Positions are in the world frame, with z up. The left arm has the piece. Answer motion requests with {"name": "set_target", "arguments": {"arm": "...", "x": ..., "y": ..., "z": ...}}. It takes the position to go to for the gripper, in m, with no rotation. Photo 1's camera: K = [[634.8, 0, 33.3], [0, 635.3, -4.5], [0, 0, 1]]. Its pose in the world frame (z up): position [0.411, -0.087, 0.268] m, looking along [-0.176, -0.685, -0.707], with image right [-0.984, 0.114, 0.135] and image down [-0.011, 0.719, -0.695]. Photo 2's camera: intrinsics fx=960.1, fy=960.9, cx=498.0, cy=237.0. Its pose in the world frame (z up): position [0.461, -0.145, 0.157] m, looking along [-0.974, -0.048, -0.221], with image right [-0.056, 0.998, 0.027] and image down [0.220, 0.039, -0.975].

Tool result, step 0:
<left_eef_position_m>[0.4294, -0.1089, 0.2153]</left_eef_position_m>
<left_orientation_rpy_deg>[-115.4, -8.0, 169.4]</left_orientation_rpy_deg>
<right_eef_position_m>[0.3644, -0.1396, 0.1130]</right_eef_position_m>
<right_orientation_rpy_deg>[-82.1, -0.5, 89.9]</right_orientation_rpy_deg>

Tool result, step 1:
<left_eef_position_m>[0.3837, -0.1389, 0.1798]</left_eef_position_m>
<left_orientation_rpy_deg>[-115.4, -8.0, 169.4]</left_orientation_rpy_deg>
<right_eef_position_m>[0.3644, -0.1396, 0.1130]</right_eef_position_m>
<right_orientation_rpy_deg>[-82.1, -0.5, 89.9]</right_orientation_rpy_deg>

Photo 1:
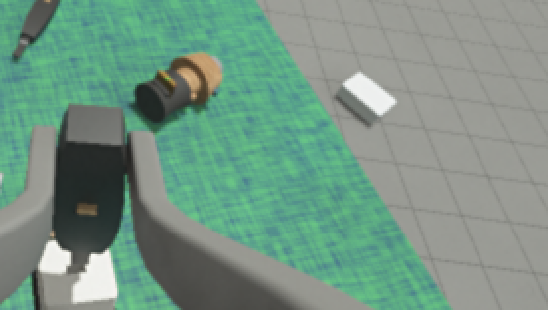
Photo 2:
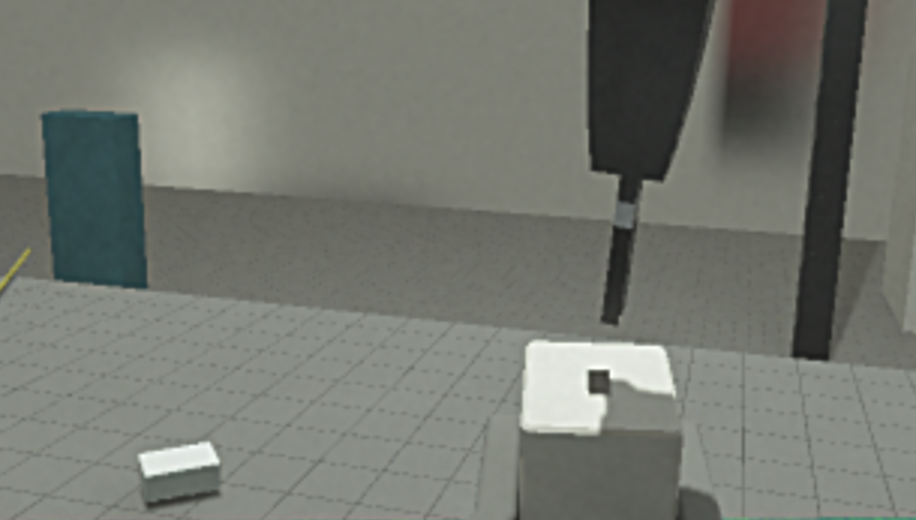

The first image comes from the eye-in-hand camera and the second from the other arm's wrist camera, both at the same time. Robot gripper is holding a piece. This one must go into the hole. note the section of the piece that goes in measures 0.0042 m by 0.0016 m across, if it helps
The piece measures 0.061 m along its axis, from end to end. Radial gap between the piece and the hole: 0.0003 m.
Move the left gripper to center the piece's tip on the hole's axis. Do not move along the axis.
{"name": "set_target", "arguments": {"arm": "left", "x": 0.3841, "y": -0.1399, "z": 0.1797}}
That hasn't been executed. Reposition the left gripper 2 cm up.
{"name": "set_target", "arguments": {"arm": "left", "x": 0.3837, "y": -0.1389, "z": 0.1998}}
